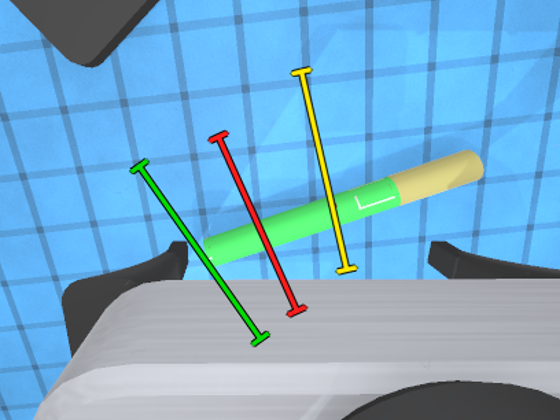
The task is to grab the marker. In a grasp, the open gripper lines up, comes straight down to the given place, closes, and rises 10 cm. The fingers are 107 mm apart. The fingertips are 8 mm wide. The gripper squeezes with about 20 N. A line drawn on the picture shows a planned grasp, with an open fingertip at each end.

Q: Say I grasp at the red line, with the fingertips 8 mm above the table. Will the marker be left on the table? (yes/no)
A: no
